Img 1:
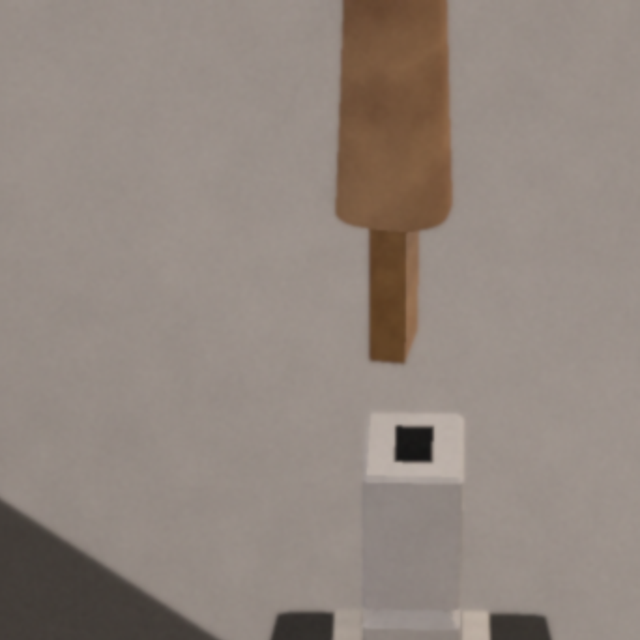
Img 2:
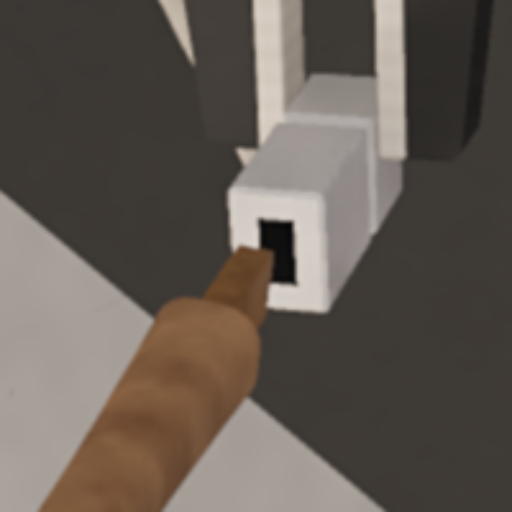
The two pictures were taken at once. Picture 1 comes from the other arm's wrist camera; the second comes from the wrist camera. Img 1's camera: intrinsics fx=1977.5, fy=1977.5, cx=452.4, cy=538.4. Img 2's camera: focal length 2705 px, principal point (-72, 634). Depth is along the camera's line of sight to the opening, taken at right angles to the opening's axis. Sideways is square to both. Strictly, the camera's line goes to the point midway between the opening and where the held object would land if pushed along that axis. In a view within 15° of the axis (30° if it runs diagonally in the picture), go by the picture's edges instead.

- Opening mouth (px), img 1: (414, 443)
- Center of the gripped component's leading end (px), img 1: (393, 346)
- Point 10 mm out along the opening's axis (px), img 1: (415, 331)
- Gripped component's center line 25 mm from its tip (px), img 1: (395, 23)
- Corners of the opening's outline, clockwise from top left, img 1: (395, 425), (433, 425), (433, 463), (393, 462)
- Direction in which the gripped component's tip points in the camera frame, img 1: [-0.02, 0.84, 0.54]
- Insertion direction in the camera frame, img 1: [-0.02, 0.84, 0.54]
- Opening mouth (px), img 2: (277, 252)
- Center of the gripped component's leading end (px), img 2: (254, 278)
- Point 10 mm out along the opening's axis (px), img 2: (238, 311)
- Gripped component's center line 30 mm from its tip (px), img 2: (118, 481)
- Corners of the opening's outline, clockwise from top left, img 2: (257, 217), (294, 220), (297, 286), (261, 283)
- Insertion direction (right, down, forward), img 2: [0.40, -0.57, 0.72]
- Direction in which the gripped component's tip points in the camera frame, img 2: [0.40, -0.57, 0.72]
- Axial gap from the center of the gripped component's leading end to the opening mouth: 10.4 mm
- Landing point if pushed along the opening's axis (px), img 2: (294, 217)
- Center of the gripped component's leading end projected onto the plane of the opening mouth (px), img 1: (393, 464)
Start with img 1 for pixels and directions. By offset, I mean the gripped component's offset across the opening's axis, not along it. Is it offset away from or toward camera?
Toward
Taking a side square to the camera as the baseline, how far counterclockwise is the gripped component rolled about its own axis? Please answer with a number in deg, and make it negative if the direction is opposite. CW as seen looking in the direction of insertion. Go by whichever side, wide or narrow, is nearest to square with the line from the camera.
-10
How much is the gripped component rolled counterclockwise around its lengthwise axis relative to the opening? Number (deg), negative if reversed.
-9
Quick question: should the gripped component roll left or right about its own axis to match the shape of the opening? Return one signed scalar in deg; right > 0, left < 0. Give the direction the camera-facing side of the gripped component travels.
9
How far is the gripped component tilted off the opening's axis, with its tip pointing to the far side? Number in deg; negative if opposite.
0
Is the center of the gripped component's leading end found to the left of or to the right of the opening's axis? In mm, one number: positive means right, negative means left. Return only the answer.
-1.6
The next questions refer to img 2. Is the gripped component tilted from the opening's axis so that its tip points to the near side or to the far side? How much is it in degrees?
0°
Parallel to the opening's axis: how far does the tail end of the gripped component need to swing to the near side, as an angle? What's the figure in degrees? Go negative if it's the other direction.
0
